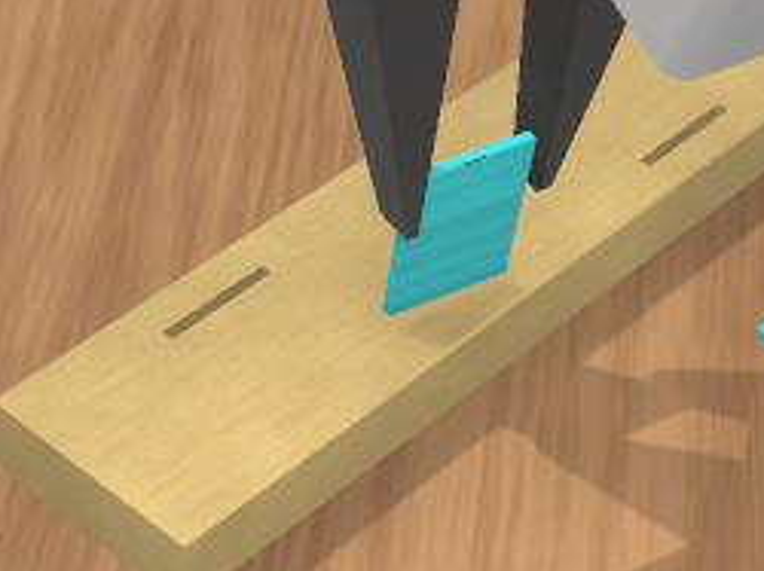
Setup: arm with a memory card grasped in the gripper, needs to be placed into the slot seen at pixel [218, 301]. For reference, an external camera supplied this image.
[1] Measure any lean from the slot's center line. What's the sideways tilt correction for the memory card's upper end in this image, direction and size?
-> Left, 3.1°

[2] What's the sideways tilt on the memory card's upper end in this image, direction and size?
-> Right, 3.1°

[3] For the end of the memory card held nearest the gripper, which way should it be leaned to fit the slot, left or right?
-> left

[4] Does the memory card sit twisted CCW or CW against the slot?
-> It sits twisted 15.3° CW.

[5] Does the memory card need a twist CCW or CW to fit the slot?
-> It needs a 15.3° twist CCW.

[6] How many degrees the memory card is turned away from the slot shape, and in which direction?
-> 15.3° clockwise

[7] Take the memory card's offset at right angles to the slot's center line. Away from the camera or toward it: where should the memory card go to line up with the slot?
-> Toward it

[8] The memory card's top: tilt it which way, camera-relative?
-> Away from the camera.

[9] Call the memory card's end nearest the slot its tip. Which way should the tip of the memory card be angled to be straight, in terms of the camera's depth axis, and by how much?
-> Toward the camera, 3.6°

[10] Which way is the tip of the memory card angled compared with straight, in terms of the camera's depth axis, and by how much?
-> Away from the camera, 3.6°

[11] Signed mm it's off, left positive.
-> -38 mm

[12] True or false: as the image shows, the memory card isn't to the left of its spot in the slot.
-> True
